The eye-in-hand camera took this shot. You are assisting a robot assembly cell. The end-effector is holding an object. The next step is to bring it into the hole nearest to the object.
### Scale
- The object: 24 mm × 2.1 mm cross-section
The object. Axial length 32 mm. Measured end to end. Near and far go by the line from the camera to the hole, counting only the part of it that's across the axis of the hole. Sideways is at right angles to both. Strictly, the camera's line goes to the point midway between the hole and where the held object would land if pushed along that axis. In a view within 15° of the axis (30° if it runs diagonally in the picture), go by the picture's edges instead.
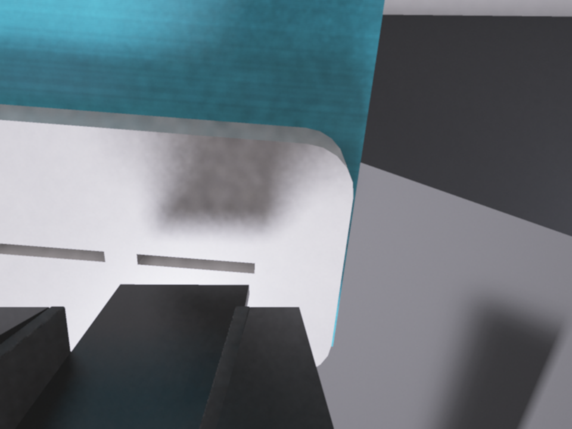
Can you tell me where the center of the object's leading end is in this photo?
(185, 288)
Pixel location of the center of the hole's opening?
(195, 263)
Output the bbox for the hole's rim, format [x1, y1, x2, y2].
[136, 253, 255, 273]
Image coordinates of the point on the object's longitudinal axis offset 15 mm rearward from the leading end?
(160, 343)
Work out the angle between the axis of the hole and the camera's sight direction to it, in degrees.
34
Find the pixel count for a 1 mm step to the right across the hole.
4.9
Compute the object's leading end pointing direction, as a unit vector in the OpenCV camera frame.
[0.02, -0.39, 0.92]
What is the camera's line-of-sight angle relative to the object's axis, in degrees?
36
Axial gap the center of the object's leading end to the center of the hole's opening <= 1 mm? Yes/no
No
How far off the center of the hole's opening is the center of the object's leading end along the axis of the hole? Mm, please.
8.9 mm
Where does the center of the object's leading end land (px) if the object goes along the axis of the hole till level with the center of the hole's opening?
(196, 263)
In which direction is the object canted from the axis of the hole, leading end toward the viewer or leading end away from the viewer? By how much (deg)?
1 degree away
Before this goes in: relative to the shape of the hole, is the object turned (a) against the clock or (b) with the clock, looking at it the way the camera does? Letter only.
a
